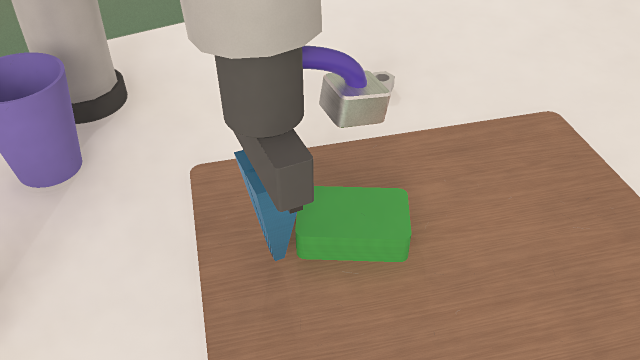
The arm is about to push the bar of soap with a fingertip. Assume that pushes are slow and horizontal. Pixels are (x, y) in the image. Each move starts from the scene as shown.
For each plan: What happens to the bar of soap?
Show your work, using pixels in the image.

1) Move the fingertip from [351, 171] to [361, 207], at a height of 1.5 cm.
Center of mass: [352, 222]
Looking along the push, its line passes 1.0 cm left of the center of mass.
Pushing on the left turns it clockwise.
Answer: It slides, and turns clockwise by about 10° (seen from above).

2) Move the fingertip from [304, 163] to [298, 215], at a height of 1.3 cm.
Center of mass: [352, 222]
Looking along the push, its line passes 4.6 cm right of the center of mass.
Pushing on the right turns it counterclockwise.
Answer: It slides, and turns counterclockwise by about 20° (seen from above).
